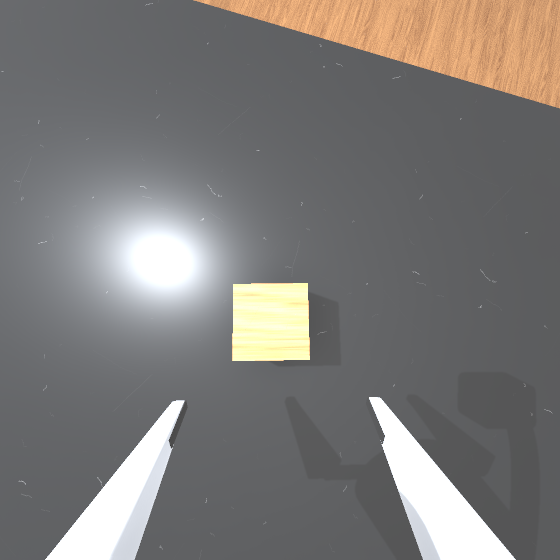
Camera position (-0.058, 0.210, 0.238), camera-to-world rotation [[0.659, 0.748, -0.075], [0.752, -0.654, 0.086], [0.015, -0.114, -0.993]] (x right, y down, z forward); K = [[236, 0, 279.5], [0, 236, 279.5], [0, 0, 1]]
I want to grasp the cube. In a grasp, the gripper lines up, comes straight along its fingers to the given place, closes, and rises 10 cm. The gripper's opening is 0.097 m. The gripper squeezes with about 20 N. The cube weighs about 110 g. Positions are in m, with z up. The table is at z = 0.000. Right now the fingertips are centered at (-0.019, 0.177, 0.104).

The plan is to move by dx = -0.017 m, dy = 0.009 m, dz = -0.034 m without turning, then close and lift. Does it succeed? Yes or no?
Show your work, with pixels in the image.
Open fingertips: (200, 354) and (340, 352)
Their height above the table: 0.070 m
Way in: clear.
Between the pads: nothing. They close 0.013 m short of it.
Answer: No

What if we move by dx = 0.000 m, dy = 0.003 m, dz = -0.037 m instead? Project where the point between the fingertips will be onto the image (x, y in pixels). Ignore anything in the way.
(280, 377)

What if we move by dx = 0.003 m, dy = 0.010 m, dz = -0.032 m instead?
(291, 377)

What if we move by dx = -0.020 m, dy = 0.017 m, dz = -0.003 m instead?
(275, 350)

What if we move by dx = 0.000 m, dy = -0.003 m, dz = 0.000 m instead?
(272, 406)

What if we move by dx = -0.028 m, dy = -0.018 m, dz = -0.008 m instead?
(221, 380)

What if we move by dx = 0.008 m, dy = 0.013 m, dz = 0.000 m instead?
(304, 396)

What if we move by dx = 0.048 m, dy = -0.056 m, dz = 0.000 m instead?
(256, 555)

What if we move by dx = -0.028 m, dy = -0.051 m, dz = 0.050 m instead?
(102, 506)
